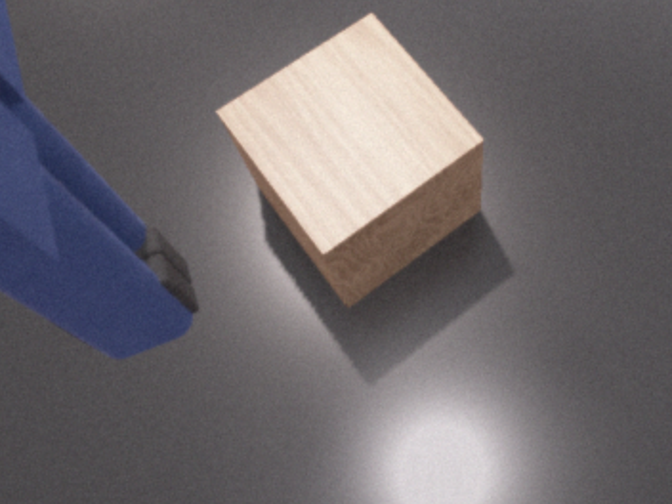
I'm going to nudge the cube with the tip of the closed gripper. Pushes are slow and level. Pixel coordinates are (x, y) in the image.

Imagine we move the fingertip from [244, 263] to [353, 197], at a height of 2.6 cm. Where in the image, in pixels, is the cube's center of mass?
[359, 164]

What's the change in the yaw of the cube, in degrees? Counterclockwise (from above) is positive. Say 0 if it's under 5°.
14
